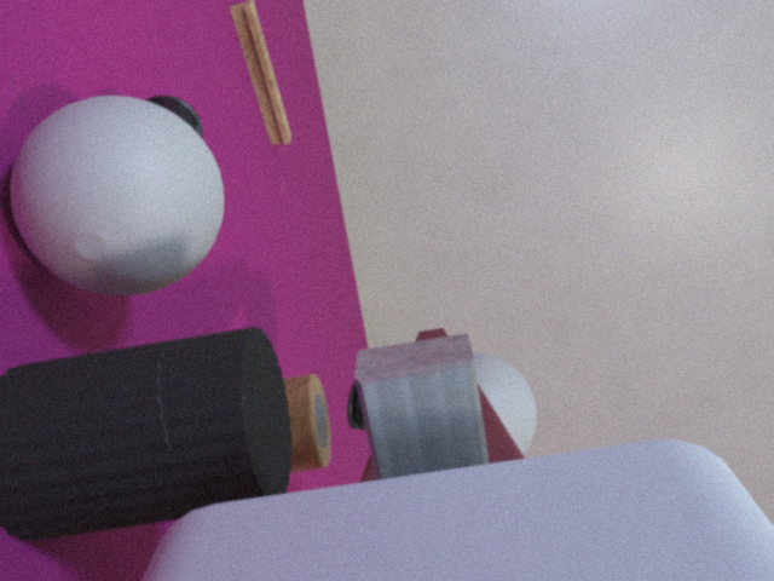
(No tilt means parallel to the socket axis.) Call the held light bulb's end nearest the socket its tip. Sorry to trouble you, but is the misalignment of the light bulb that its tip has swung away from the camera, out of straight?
Yes
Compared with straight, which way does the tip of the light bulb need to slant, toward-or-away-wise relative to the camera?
Toward the camera
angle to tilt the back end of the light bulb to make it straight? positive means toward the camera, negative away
-10°
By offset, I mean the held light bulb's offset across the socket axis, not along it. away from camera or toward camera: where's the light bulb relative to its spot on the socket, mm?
away from camera, 4.9 mm
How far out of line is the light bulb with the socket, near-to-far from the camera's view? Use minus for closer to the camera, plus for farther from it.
+4.9 mm
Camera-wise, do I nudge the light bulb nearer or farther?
nearer
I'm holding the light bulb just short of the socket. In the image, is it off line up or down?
up
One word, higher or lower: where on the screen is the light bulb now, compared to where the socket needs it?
higher
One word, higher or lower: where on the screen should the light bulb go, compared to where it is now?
lower
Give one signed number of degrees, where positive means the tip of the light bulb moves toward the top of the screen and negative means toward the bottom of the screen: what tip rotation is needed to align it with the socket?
-13
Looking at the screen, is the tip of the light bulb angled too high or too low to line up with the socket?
Too high
